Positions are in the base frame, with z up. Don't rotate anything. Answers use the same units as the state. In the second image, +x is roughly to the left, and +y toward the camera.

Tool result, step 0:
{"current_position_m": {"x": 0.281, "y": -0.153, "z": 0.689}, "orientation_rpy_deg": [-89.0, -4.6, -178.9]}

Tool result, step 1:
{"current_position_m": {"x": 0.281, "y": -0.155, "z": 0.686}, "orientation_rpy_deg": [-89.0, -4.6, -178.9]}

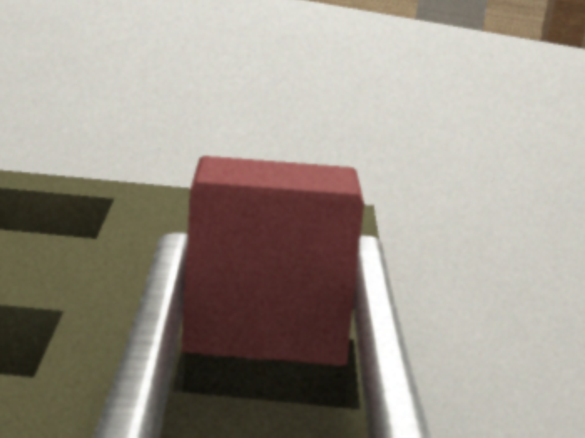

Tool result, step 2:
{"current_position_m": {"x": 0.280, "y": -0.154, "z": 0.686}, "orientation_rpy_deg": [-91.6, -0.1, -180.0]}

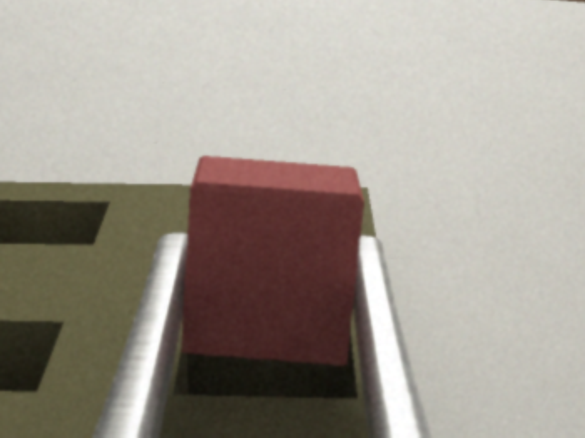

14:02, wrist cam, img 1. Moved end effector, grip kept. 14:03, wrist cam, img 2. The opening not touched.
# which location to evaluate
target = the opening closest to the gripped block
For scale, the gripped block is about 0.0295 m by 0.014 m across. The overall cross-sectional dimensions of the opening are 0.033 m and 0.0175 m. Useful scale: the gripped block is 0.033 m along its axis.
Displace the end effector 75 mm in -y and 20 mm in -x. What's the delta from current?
{"x": -0.020, "y": -0.075, "z": 0.000}

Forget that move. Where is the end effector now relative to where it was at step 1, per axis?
{"x": -0.001, "y": 0.001, "z": 0.000}

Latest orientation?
[-91.6, -0.1, -180.0]
